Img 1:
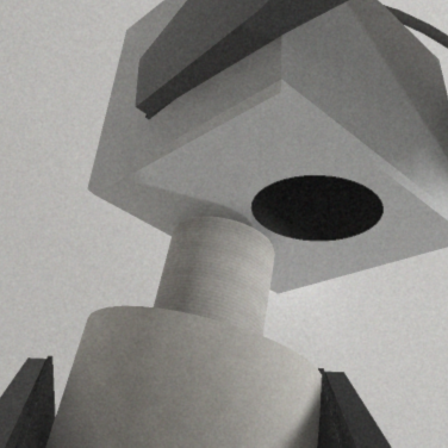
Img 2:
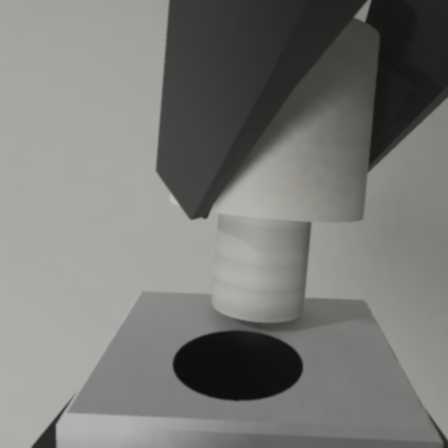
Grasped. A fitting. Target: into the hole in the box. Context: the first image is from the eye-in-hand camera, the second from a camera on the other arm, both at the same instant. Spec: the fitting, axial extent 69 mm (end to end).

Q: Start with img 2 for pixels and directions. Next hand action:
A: Tilt the fitting's back end 3° left and 7° closer to the camera, pivoting on its tip. Shift the fitting 3 mm left and 18 mm closer to the camera. Then guide it straight in.
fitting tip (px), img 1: (223, 240)
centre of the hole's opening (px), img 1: (315, 210)
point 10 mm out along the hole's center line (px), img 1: (318, 266)
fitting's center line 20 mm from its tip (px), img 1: (200, 352)
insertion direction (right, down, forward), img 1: [0.13, -0.75, 0.64]
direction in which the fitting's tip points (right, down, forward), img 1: [0.25, -0.77, 0.59]
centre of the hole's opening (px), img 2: (238, 360)
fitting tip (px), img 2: (257, 307)
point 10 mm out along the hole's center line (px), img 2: (239, 303)
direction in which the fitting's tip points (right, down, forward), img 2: [-0.09, 1.00, 0.01]
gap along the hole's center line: 1 mm
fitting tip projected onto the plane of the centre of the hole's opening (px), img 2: (256, 313)
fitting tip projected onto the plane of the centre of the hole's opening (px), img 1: (224, 233)
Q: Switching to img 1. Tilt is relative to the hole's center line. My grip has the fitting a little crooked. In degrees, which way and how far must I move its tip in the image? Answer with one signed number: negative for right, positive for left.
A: 7°
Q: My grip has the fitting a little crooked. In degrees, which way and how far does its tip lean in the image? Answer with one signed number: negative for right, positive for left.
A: -7°
